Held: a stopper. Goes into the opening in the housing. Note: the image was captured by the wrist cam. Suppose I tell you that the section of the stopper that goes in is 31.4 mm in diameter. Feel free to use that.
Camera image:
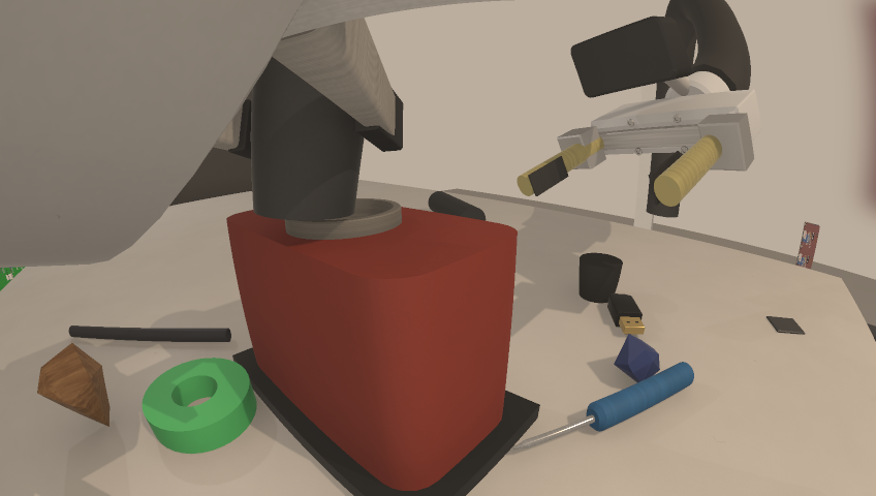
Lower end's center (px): (304, 210)
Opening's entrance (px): (342, 208)
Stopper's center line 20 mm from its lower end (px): (307, 138)
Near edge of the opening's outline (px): (346, 219)
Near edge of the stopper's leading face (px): (301, 220)
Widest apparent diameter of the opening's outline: 102 px
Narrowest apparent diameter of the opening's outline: 19 px
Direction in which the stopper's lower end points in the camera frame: [-0.09, 0.96, 0.25]
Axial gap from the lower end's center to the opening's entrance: 2.7 mm
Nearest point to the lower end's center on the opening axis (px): (341, 199)
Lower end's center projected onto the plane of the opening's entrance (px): (305, 219)
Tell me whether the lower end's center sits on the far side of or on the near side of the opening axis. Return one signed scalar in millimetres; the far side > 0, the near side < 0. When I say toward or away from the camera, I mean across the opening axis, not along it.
-11.5
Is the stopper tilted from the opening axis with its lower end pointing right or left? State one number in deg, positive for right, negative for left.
-6.7
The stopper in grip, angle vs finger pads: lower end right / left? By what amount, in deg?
8.8° left
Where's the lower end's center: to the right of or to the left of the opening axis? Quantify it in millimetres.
11.5 mm left
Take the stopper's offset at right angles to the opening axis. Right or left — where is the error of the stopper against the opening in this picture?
Left
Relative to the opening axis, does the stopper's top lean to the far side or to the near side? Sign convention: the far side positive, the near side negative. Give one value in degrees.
0.5
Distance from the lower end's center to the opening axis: 16.2 mm
